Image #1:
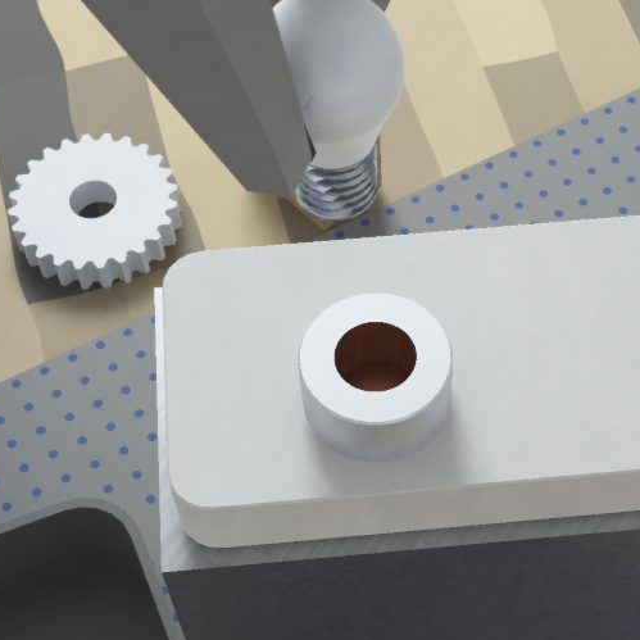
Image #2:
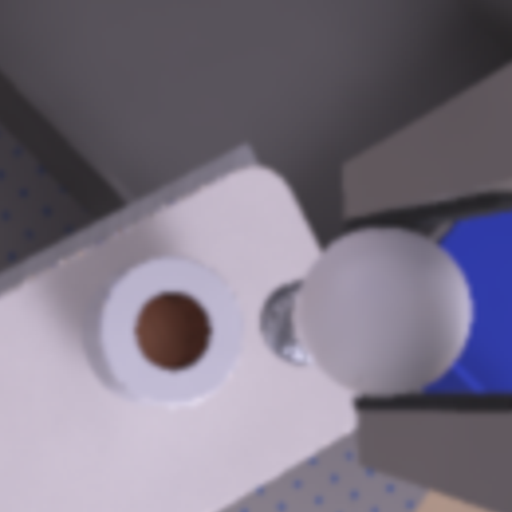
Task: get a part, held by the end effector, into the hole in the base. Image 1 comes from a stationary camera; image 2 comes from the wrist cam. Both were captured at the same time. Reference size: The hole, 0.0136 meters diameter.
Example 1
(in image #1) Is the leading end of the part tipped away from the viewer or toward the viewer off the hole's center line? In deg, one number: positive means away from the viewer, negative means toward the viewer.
0
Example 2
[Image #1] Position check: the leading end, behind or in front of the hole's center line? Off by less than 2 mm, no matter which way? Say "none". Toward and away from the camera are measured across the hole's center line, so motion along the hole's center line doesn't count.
behind
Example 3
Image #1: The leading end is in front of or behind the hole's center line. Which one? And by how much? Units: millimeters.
behind, 2.9 mm
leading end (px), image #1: (336, 189)
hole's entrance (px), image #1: (375, 356)
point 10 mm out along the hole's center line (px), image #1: (373, 322)
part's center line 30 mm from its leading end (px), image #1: (325, 38)
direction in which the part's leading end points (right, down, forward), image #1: [0.00, 0.47, 0.88]
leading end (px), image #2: (298, 322)
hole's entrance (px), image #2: (173, 331)
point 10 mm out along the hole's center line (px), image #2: (192, 328)
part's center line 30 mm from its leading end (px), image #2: (403, 309)
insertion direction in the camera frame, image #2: [-0.23, 0.03, 0.97]
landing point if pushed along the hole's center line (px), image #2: (203, 334)
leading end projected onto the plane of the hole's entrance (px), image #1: (347, 343)
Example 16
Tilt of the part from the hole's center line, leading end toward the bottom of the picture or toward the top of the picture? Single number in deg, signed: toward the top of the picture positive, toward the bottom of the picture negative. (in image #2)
0
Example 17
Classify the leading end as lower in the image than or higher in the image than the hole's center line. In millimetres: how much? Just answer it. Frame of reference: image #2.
lower, 1.3 mm
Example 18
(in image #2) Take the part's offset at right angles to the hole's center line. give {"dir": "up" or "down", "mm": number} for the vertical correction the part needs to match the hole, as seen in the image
{"dir": "up", "mm": 1.3}
